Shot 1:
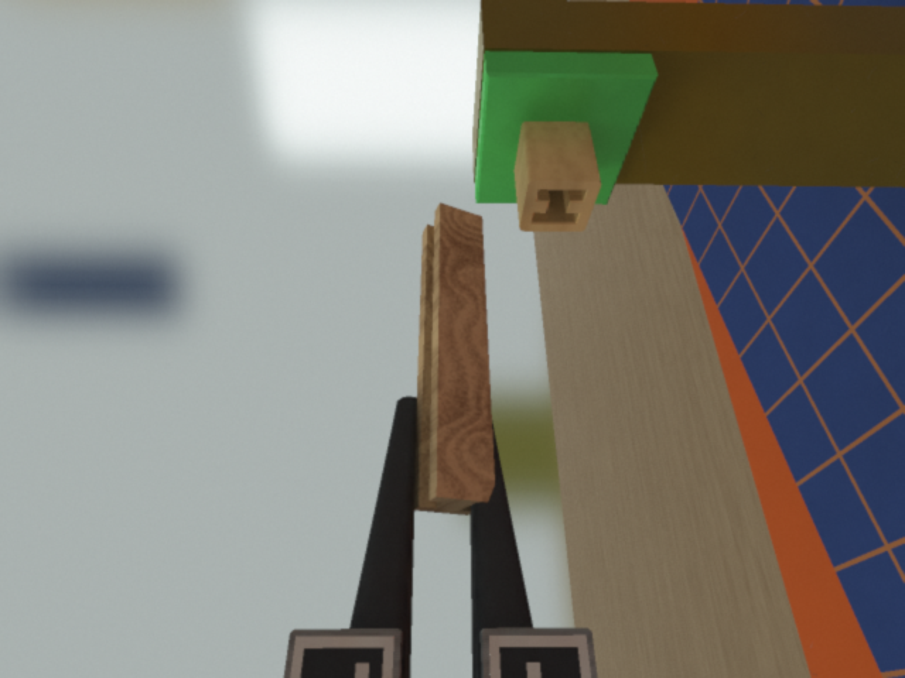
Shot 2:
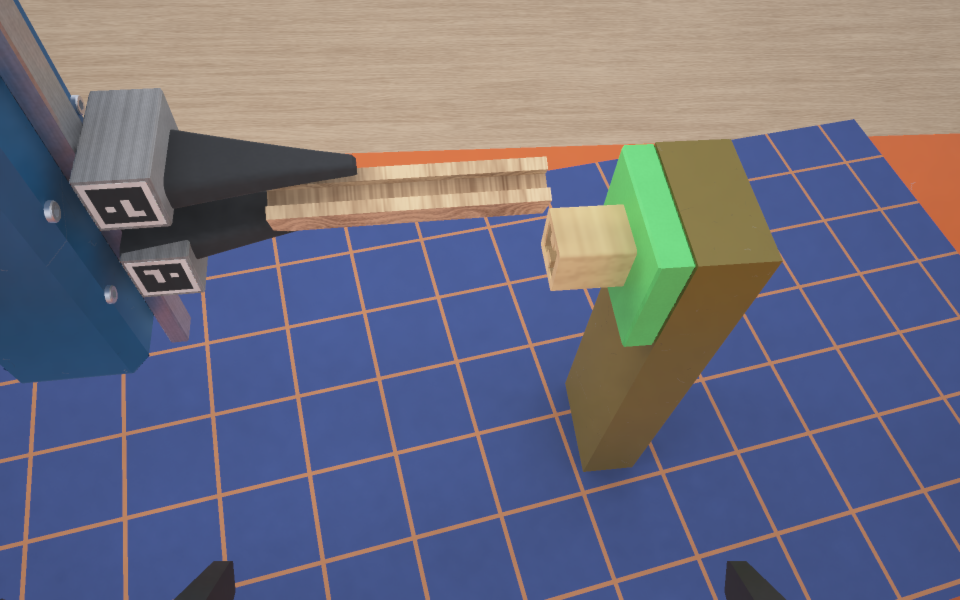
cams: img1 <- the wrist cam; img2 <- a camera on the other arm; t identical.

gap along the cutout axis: 5.7 mm
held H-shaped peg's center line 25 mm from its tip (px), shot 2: (455, 191)
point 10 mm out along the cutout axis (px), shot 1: (562, 235)
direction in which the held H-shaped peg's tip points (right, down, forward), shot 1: [0.00, -0.86, 0.51]
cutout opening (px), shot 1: (558, 207)
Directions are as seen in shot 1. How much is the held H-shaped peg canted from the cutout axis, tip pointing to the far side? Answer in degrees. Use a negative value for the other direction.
1
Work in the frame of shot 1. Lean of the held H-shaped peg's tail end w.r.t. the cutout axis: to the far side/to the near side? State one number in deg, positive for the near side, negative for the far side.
1
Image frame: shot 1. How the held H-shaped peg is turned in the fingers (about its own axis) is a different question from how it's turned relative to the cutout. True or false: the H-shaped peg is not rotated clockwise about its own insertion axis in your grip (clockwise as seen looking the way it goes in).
False
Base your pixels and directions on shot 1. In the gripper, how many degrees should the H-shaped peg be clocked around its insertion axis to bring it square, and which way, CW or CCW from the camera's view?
23° CCW
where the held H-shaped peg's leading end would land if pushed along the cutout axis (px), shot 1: (451, 209)
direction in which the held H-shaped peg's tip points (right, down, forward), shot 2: [0.99, -0.08, 0.13]
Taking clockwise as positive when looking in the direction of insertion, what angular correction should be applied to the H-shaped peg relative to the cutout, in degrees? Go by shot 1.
-23°
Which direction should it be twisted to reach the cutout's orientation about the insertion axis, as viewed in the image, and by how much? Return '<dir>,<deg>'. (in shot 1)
counterclockwise,23
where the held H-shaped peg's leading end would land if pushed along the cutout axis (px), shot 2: (564, 184)
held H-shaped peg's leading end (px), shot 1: (451, 224)
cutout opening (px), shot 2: (549, 250)
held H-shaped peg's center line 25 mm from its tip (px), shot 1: (452, 299)
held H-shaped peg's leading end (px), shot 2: (544, 185)
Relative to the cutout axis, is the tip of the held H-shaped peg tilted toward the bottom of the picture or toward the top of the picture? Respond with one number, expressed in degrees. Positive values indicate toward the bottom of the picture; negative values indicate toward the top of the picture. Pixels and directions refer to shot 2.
-1
